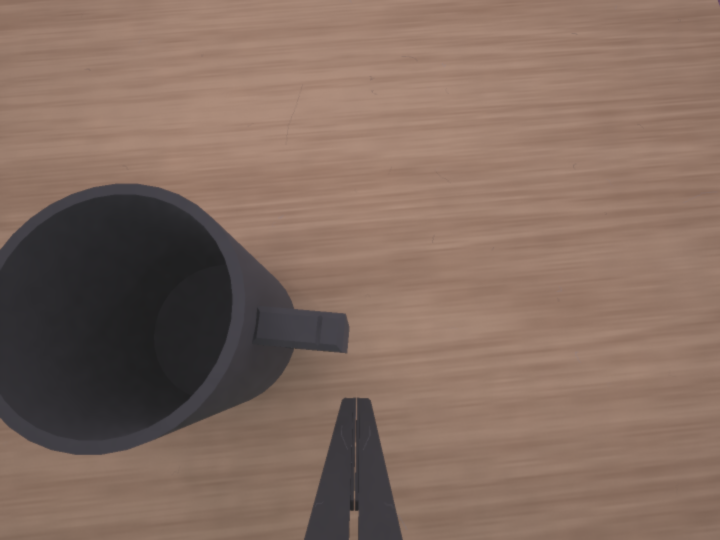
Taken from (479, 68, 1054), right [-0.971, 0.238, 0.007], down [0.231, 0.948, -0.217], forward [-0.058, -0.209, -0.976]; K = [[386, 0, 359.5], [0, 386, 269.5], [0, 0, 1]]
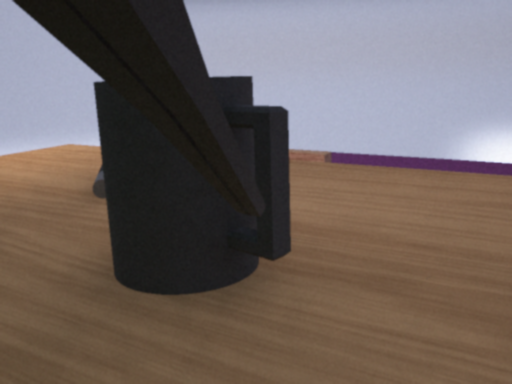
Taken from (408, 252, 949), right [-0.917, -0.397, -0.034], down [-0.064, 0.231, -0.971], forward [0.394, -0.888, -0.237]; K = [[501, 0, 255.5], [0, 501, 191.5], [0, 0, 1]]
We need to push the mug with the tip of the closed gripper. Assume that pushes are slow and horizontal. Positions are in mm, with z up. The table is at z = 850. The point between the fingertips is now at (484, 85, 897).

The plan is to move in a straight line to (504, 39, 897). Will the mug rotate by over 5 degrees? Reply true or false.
true

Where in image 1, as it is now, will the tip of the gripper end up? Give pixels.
(280, 299)

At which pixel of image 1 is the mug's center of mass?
(205, 325)

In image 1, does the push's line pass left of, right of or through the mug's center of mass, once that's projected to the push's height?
Right of it

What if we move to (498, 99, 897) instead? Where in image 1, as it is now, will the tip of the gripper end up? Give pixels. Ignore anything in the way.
(327, 450)

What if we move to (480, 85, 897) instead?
(366, 399)

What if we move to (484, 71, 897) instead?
(348, 366)

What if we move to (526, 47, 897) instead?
(232, 332)

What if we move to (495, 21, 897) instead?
(293, 252)

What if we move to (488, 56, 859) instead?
(333, 335)
